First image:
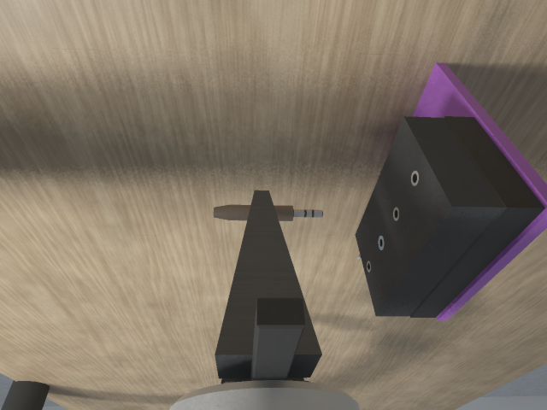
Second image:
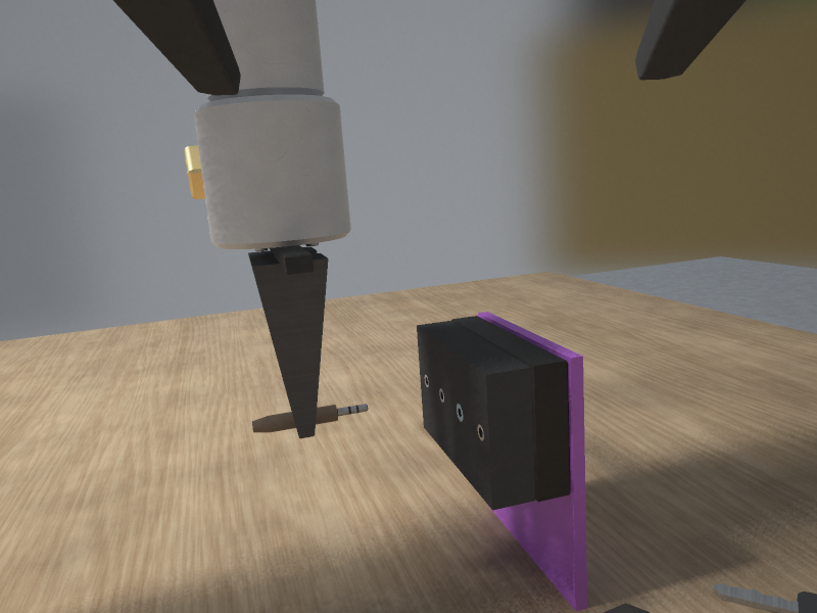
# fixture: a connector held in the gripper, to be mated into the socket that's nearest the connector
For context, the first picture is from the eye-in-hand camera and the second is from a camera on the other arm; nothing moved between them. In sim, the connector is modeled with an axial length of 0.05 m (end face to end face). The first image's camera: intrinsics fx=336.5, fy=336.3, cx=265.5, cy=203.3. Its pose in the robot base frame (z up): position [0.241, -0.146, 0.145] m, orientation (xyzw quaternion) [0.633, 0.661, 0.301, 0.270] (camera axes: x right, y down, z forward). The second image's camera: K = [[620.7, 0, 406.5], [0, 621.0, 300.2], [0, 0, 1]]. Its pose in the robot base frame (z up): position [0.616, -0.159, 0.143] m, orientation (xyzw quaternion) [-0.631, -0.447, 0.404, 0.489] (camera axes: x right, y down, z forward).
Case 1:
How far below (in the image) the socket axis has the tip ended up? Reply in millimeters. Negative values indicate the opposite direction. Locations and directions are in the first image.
0.4
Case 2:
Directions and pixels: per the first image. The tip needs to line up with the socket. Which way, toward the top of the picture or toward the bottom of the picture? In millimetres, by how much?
Up, 0.4 mm
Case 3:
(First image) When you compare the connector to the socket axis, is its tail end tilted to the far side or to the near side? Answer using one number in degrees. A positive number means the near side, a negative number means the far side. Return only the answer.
0
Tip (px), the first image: (322, 213)
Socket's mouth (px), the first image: (396, 214)
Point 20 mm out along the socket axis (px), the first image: (354, 213)
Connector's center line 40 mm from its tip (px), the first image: (235, 212)
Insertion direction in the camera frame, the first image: [1.00, 0.02, 0.06]
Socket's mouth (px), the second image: (441, 395)
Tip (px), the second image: (367, 407)
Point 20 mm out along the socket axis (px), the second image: (400, 402)
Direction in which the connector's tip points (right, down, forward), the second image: [0.96, -0.12, 0.26]
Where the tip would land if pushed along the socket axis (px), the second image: (441, 394)
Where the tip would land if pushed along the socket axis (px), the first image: (396, 214)
